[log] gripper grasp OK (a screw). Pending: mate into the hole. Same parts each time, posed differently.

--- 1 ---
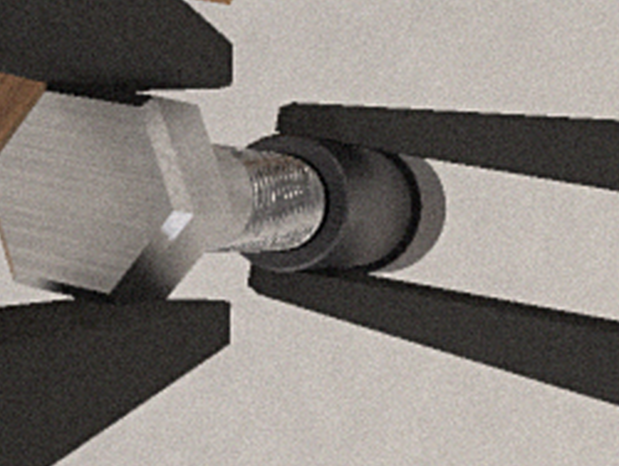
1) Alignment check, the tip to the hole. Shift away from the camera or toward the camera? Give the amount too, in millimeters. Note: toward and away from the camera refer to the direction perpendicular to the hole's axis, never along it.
0.0 mm

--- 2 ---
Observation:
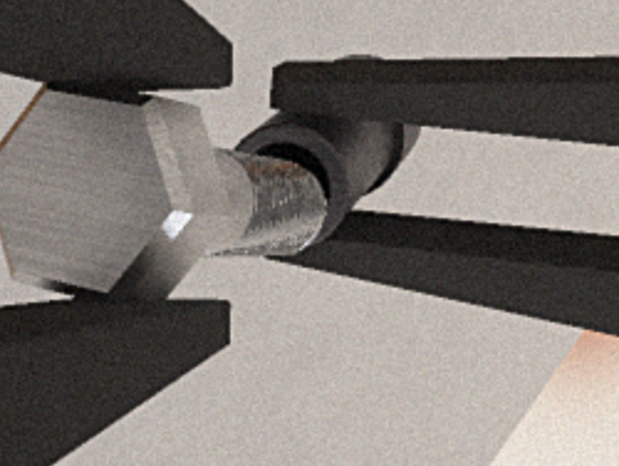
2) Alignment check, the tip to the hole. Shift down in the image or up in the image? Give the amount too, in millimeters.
0.6 mm down

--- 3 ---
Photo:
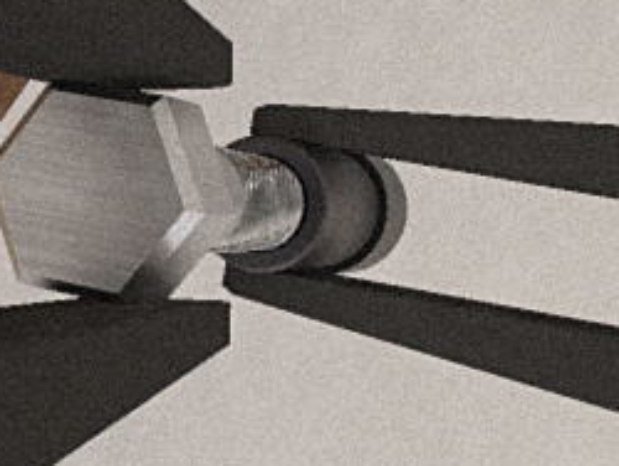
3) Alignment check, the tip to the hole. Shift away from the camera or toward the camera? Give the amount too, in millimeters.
0.0 mm

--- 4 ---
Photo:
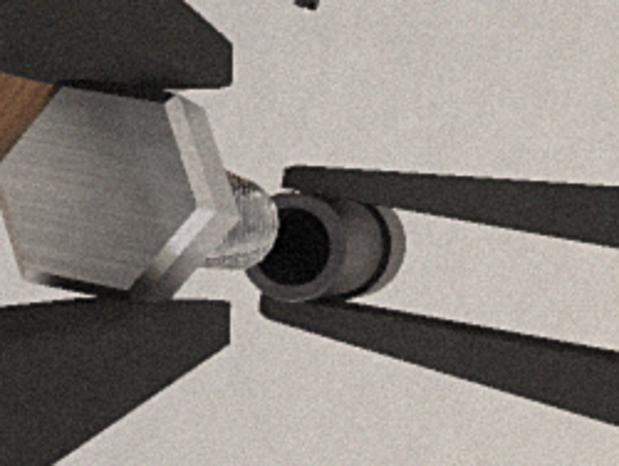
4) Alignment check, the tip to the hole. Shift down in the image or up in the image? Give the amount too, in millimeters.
3.3 mm down

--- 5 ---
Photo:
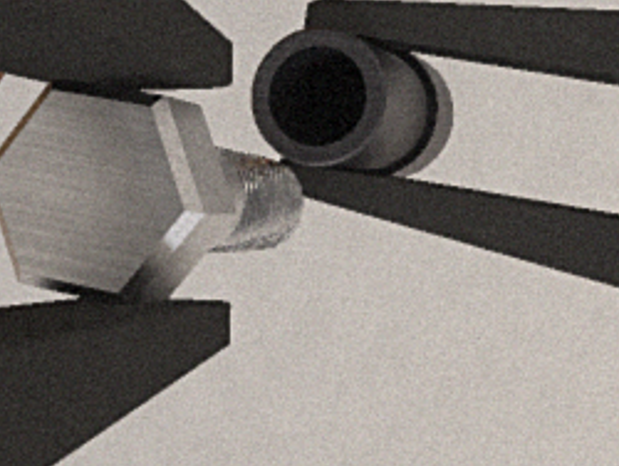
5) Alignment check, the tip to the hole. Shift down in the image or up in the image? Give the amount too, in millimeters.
13.3 mm up

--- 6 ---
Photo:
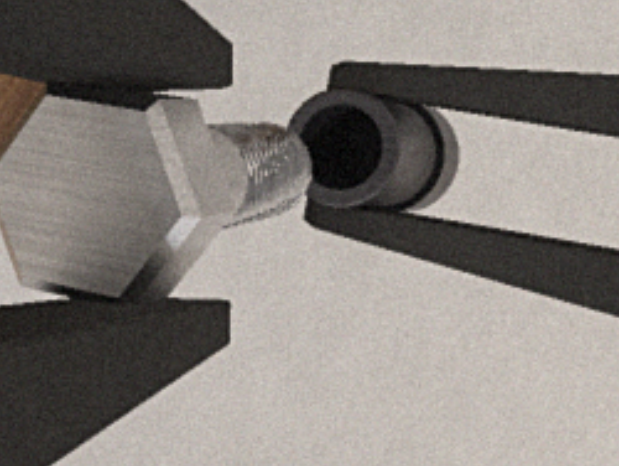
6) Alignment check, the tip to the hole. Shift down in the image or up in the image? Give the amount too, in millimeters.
3.7 mm up
